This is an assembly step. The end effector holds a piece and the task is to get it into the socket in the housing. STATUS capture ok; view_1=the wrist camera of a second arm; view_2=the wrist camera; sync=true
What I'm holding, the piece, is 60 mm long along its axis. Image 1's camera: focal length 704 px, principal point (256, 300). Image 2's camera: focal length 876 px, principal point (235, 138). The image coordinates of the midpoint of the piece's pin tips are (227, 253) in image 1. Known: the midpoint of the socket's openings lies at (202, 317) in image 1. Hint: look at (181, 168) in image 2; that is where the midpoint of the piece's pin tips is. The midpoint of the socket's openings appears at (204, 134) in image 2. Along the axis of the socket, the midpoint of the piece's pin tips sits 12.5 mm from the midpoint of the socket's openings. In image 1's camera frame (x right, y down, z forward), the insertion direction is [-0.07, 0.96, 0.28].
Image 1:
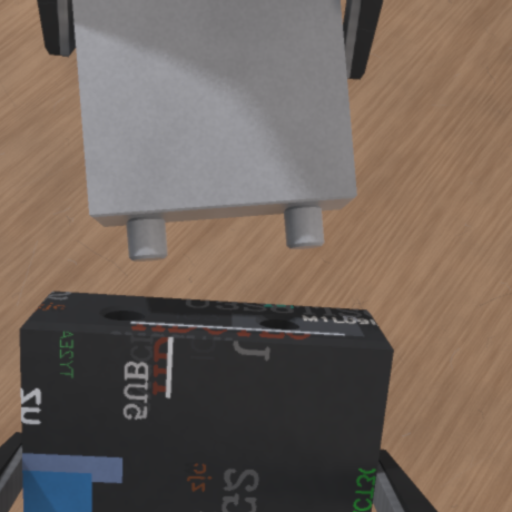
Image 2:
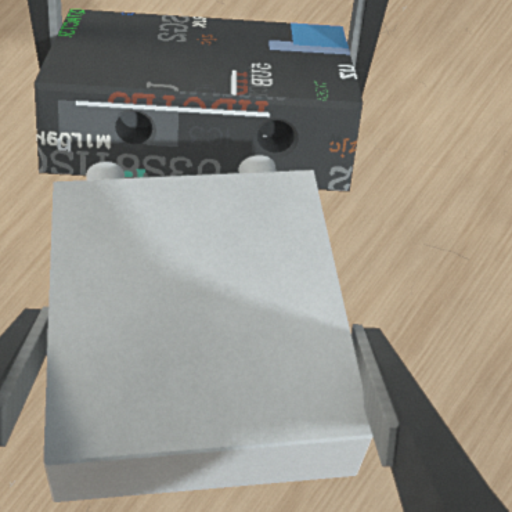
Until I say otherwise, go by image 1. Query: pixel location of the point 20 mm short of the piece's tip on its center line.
(218, 147)
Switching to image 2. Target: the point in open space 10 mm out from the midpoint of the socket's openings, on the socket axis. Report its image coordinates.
(202, 158)
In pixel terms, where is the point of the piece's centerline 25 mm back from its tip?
(191, 276)
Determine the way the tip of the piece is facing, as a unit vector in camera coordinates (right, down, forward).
[-0.11, -0.73, 0.67]
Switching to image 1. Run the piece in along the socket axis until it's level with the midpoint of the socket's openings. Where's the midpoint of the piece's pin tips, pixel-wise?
(223, 316)
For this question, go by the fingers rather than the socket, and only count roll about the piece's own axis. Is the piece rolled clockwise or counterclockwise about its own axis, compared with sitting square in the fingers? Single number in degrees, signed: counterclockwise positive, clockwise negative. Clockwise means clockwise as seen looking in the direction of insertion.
0
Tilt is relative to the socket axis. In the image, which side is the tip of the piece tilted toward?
Right
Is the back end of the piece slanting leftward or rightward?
It slants leftward.
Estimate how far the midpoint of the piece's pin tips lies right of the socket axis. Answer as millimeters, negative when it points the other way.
4
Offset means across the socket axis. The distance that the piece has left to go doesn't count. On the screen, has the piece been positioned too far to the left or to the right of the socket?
It has been positioned too far to the right.
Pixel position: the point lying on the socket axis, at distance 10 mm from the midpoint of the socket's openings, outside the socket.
(205, 266)
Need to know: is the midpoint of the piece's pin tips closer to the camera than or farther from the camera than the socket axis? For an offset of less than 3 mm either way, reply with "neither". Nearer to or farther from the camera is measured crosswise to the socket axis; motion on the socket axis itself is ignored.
neither
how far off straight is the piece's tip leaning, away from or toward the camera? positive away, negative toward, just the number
-18°
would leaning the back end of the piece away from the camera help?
no
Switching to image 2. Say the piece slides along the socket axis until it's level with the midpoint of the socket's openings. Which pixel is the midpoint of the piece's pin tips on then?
(185, 138)
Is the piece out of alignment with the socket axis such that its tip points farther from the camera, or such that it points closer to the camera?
Closer
